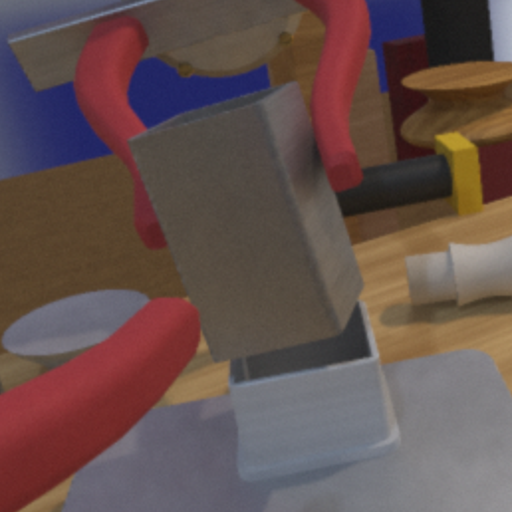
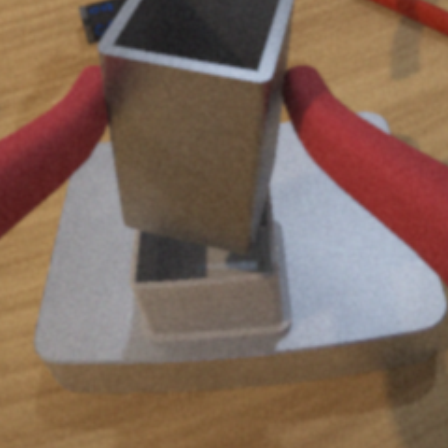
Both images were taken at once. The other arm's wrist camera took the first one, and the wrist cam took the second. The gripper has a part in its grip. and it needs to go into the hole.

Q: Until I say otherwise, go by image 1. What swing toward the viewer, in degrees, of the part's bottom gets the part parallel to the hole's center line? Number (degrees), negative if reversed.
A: -6

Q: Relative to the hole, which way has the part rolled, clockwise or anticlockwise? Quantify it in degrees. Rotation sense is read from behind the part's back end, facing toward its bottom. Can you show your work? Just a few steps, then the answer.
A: Across its bottom, its midline runs from (232, 334) to (354, 306)
Matched to the hole, that would run from (229, 341) to (355, 300)
So it's rolled about 16° clockwise
So: 16° clockwise

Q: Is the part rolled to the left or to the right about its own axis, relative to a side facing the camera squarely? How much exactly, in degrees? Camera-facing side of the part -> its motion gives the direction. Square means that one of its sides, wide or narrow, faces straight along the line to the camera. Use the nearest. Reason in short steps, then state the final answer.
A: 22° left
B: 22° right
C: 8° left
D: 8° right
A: Across its bottom, its midline runs from (232, 334) to (354, 306)
Square to the camera, that would run from (229, 344) to (354, 298)
So it's rolled about 22° to the left
So: A

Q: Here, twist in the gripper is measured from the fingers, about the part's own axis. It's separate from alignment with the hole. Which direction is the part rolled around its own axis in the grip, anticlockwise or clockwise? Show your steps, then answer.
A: Across its bottom, its midline runs from (232, 334) to (354, 306)
Square in the fingers, that would run from (229, 341) to (355, 300)
So it's rolled about 16° clockwise
So: clockwise

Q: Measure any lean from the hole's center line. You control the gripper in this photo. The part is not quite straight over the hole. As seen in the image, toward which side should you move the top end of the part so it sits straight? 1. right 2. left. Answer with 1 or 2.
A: 1

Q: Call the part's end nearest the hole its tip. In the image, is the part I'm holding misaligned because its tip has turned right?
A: Yes

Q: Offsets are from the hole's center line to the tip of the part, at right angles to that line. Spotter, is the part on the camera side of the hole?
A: Yes
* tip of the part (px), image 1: (292, 320)
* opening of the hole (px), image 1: (301, 338)
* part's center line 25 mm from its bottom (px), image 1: (256, 219)
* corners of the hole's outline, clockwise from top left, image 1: (238, 322), (358, 301), (372, 356), (234, 383)
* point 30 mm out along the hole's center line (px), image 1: (279, 220)
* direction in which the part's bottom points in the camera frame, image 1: [0.28, 0.92, 0.28]
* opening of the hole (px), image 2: (202, 226)
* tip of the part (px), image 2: (202, 190)
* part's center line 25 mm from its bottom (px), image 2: (202, 115)
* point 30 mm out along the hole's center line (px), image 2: (181, 133)
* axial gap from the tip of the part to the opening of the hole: 7.4 mm
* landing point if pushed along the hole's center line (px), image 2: (206, 211)
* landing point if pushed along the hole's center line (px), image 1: (298, 349)
